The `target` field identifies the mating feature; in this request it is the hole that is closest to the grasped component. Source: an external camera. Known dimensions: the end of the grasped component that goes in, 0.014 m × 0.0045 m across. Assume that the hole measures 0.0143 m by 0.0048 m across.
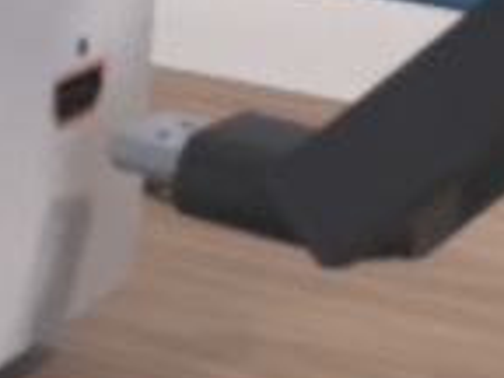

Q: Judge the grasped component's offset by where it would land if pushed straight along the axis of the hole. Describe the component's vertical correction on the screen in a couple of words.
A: Move it up

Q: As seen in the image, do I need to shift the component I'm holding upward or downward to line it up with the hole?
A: upward

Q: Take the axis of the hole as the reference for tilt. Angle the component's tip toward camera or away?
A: toward

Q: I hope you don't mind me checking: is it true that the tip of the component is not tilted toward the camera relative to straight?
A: Yes

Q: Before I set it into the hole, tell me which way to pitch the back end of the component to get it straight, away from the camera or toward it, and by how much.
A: Away from the camera by 4°

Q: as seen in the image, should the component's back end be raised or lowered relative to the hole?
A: it should be raised.

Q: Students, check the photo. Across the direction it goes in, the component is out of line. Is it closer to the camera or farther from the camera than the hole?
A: Farther
